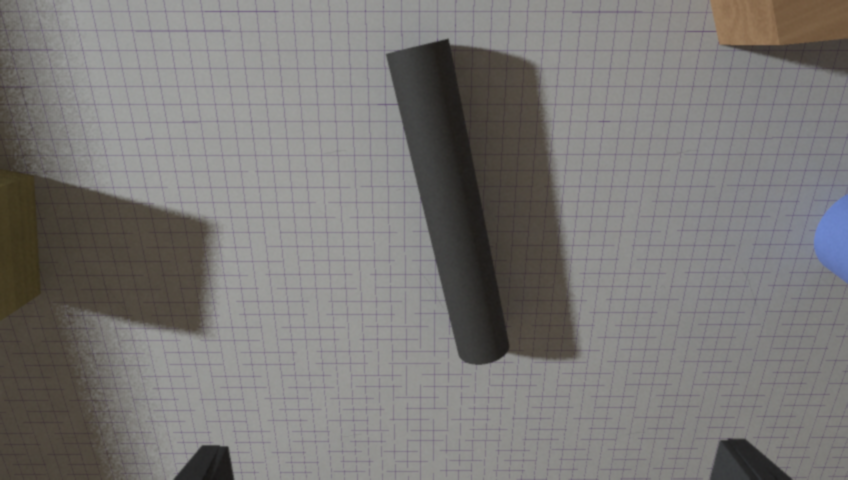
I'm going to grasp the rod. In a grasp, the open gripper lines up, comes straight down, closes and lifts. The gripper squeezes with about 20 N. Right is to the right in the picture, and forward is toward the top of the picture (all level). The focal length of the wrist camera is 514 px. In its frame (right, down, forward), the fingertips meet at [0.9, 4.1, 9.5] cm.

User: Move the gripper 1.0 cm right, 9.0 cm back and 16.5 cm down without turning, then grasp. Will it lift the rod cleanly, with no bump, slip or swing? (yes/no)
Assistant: no
